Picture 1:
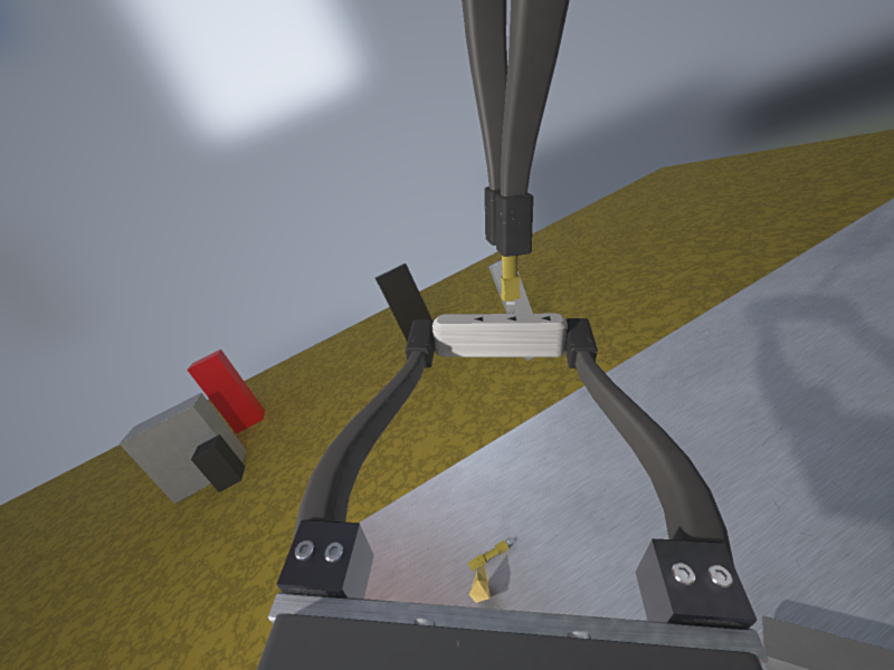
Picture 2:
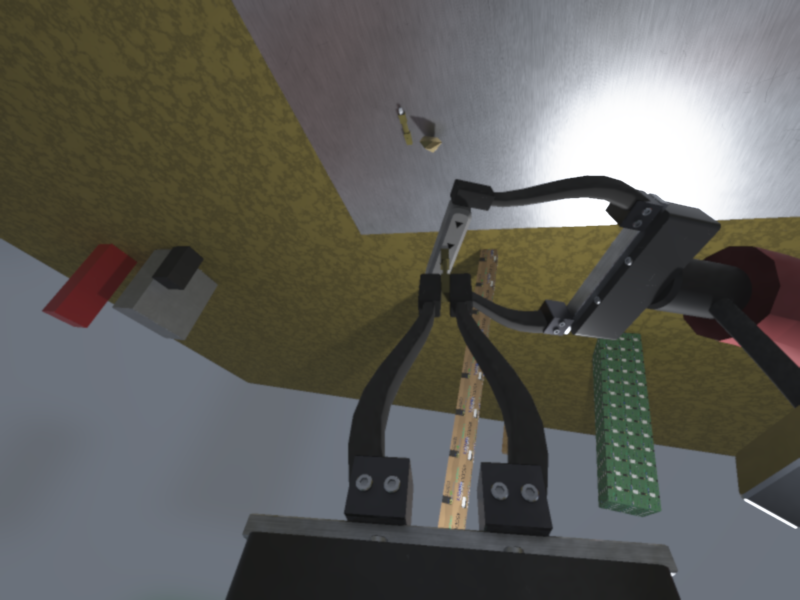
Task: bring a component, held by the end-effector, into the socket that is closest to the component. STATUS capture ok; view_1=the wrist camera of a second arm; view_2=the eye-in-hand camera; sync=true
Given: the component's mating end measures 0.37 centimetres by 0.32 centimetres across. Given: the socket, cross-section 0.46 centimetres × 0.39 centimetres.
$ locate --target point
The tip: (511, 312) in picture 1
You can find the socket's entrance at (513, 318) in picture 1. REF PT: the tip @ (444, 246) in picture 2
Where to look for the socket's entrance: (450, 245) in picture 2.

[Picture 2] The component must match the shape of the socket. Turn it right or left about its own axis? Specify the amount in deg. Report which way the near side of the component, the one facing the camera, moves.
Can't tell exactly from this view: somewhere between 14° left and 23° right. A closer look or another angle would help.

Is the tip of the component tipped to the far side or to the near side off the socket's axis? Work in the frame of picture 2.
Near side

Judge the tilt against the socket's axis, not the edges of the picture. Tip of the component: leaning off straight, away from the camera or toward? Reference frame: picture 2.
Toward

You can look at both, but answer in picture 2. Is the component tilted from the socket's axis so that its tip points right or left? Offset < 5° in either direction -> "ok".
ok
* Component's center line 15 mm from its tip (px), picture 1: (510, 281)
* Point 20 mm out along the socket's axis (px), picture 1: (513, 276)
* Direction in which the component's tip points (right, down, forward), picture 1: [0.10, 0.85, 0.51]
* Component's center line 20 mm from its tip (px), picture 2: (445, 267)
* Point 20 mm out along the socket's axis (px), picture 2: (450, 265)
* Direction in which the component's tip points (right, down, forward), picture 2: [0.08, -0.68, 0.73]
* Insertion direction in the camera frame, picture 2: [0.08, -0.65, 0.75]
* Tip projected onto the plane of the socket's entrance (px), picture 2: (444, 245)
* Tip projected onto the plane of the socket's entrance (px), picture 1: (511, 315)

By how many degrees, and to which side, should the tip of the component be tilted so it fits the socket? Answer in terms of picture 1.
2° to the left

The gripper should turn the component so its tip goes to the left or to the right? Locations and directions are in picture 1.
So the tip goes to the left.
